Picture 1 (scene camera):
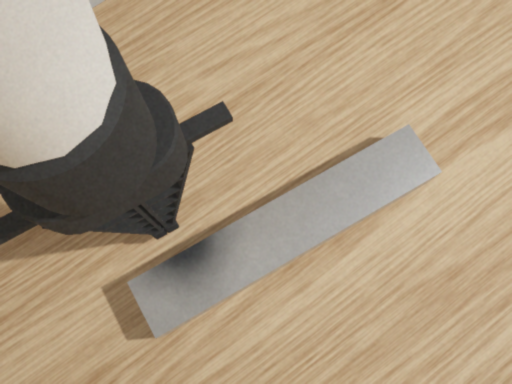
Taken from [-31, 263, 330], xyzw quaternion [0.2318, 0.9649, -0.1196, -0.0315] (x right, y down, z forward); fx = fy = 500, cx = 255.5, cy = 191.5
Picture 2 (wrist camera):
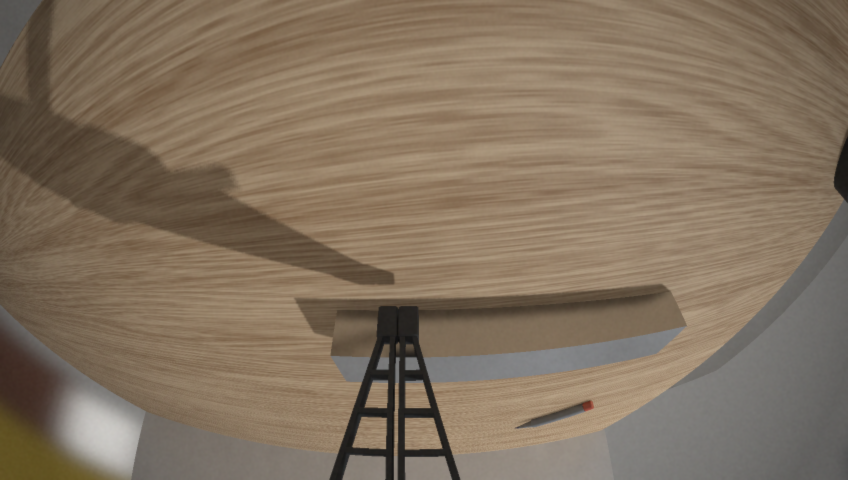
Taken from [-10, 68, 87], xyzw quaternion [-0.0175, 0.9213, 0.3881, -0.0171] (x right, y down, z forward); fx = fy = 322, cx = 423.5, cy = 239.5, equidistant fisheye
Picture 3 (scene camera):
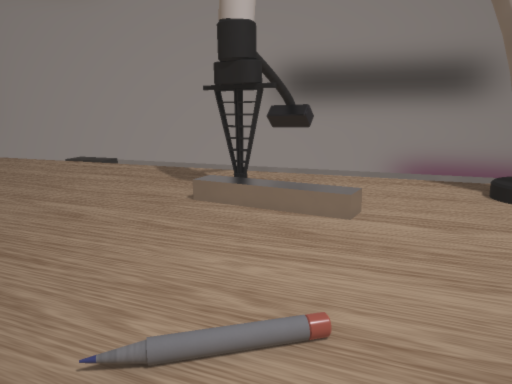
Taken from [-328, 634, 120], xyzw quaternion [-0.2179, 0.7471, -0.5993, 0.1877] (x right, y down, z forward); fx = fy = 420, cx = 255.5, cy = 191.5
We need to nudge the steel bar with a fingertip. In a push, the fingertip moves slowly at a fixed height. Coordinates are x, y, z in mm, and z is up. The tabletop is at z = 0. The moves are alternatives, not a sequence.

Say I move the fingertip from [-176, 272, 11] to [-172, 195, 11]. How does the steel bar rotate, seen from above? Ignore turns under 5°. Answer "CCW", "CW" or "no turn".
CCW

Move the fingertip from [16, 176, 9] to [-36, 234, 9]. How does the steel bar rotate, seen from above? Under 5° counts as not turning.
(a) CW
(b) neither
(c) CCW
c

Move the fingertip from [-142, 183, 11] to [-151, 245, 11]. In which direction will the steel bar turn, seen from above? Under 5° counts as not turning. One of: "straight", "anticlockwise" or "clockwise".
clockwise

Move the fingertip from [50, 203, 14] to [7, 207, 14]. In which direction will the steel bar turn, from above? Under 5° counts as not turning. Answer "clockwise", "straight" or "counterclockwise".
straight

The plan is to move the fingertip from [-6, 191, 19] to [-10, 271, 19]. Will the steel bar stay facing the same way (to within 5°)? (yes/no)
no

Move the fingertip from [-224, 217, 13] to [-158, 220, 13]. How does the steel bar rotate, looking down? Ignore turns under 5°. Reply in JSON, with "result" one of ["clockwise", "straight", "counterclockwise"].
{"result": "straight"}
